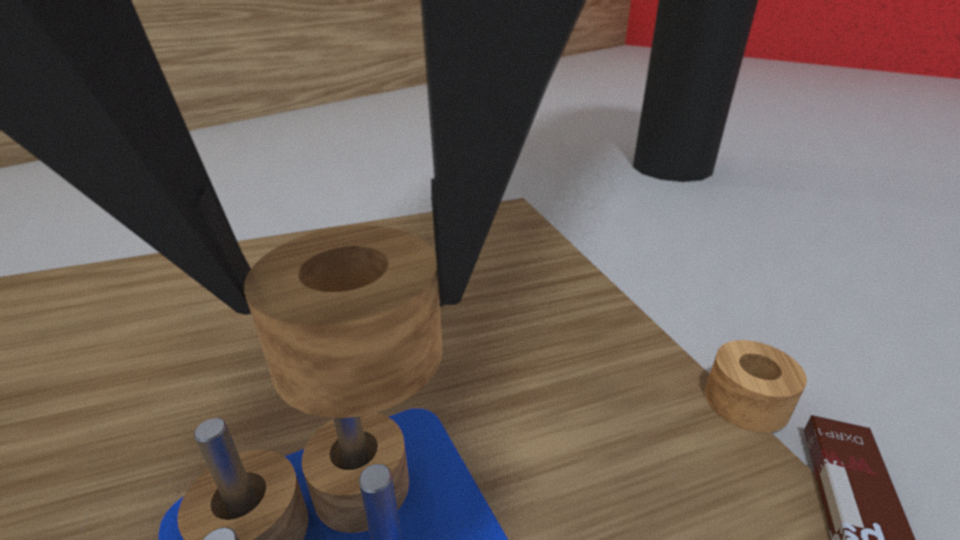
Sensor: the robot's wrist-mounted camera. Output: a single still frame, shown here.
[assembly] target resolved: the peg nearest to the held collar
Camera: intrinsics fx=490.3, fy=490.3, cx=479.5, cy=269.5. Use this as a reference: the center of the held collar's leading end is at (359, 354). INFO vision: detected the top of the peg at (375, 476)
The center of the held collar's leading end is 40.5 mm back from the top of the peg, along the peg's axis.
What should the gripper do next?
It's lined up and straight, so slide it straight on.
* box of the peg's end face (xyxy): [360, 464, 389, 489]
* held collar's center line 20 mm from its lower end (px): (344, 269)
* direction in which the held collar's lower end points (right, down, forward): [0.01, 0.85, 0.53]
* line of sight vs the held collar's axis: 50 degrees
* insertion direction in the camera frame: [0.01, 0.85, 0.53]
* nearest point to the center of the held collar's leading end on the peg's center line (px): (350, 351)
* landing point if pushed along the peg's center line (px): (382, 480)
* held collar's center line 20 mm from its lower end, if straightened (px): (344, 269)
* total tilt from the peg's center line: 0 degrees
